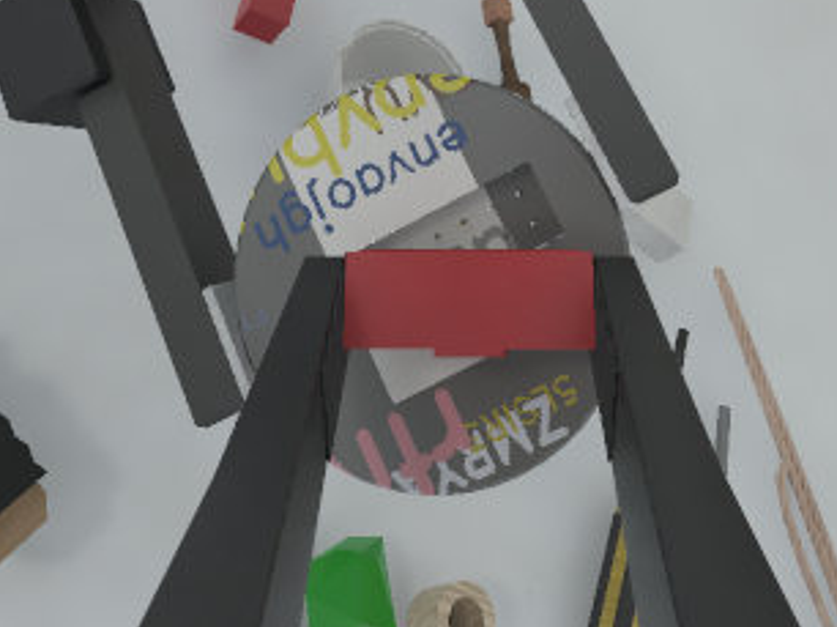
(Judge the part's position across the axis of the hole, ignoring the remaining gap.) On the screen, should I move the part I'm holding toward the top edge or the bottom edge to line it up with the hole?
top

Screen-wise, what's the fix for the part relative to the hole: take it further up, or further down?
Take it further up on the screen.

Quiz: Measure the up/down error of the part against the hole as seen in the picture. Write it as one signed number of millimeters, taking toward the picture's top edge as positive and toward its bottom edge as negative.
-7.1 mm

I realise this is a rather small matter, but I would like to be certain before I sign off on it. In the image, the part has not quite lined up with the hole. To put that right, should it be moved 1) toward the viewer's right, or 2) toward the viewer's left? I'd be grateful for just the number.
2

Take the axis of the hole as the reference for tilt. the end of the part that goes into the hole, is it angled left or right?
left

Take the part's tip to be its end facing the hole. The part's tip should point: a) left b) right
b

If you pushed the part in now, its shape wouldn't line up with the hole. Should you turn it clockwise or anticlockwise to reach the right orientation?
Turn it anticlockwise.

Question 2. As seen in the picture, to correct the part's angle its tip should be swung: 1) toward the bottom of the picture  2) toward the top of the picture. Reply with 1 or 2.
2

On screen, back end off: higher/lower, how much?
Higher, 4°
